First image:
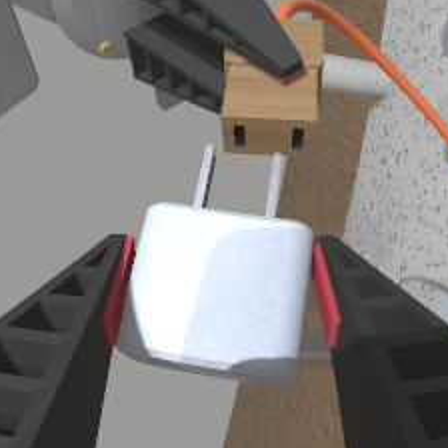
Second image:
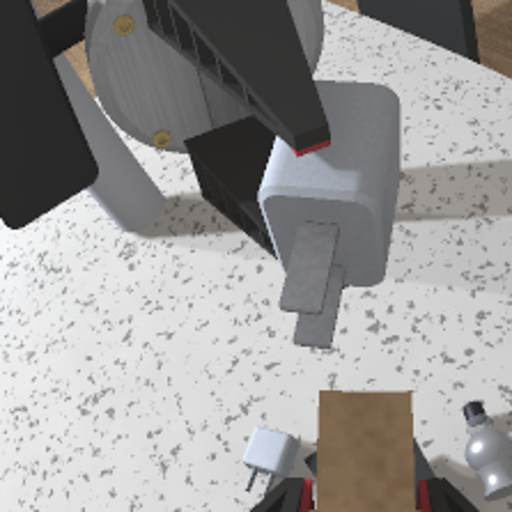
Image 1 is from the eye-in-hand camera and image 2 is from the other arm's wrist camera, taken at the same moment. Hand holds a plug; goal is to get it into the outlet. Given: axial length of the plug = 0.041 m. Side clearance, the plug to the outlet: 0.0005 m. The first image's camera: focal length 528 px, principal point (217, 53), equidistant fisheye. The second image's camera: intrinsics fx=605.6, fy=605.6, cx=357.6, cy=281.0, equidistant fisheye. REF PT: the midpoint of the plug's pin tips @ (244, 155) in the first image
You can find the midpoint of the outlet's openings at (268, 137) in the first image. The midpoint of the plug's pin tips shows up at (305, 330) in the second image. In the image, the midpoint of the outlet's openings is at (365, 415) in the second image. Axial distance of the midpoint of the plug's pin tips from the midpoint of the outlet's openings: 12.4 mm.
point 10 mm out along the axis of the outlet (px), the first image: (265, 174)
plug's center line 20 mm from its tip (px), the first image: (227, 253)
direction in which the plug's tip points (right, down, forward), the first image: [0.17, -0.76, 0.63]
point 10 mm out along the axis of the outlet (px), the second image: (365, 355)
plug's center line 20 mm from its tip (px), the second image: (329, 223)
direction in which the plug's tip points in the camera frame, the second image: [-0.16, 0.87, -0.47]
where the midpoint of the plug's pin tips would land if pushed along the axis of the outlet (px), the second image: (301, 406)
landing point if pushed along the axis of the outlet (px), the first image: (250, 108)
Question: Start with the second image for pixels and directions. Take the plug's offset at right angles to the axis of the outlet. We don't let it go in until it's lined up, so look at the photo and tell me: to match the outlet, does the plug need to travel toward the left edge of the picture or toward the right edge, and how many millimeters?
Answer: Toward the right edge, 9.4 mm
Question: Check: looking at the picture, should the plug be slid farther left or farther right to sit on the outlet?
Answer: Farther right
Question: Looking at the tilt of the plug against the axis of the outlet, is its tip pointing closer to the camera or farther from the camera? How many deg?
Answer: 4 degrees farther
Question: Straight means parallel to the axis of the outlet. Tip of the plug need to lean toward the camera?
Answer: Yes
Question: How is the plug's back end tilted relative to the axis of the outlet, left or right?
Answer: right
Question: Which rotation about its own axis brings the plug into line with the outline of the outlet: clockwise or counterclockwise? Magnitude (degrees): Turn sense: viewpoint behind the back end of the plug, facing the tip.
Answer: 3 degrees counterclockwise
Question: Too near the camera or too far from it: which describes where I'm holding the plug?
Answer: Too near the camera.
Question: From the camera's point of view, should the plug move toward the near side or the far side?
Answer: Toward the far side.
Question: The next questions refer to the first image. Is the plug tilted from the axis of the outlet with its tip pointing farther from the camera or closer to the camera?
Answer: closer
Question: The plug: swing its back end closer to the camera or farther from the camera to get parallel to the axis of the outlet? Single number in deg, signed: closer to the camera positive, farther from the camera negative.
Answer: 9
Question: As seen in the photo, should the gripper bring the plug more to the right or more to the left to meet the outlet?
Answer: It should bring it more to the right.
